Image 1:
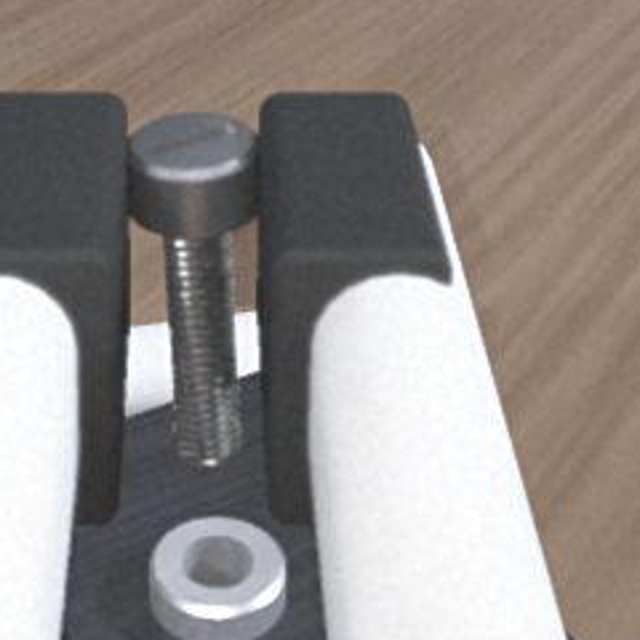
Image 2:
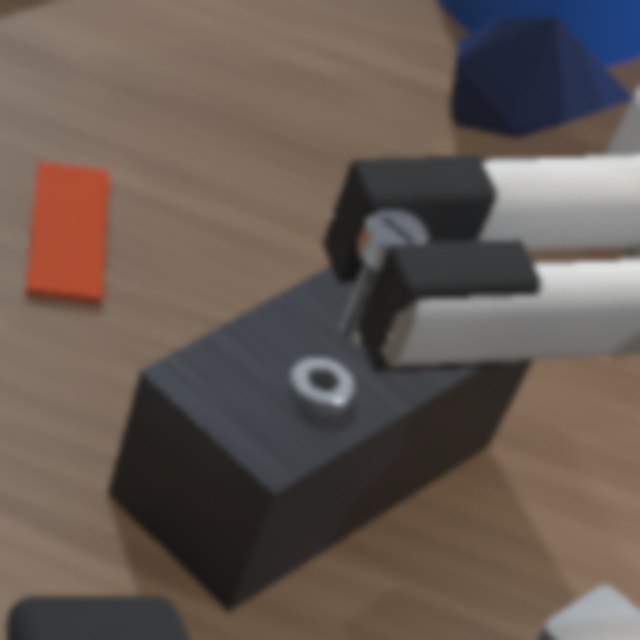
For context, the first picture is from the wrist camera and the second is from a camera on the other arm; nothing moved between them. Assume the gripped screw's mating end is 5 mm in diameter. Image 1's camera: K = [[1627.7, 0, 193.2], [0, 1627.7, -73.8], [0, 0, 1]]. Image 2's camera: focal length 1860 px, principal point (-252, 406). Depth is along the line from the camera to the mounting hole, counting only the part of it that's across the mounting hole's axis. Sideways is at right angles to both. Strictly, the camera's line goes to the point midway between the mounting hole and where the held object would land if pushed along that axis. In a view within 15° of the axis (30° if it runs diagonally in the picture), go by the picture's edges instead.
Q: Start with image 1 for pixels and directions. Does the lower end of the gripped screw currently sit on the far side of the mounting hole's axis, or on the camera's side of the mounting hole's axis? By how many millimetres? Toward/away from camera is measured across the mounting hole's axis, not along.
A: camera's side, 1.6 mm
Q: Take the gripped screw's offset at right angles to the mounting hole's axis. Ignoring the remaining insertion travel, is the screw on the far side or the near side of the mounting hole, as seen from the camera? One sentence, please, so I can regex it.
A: It is on the near side.
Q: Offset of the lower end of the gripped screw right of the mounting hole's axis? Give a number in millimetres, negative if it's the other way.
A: -0.7
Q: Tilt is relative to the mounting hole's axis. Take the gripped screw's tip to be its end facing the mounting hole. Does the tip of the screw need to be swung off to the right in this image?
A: No.
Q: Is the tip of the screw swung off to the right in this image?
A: Yes.
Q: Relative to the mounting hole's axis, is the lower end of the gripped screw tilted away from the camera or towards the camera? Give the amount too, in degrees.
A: 0 degrees
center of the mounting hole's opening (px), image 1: (217, 561)
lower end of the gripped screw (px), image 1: (208, 445)
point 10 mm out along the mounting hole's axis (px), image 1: (218, 456)
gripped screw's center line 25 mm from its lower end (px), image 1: (192, 147)
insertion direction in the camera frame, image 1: [0.00, 0.94, 0.35]
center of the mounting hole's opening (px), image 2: (323, 379)
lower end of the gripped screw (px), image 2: (351, 334)
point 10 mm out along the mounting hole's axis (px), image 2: (338, 340)
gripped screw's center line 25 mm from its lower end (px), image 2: (396, 232)
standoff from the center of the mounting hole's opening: 12.2 mm
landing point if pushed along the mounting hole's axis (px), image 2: (333, 382)
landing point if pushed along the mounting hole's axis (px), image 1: (208, 575)
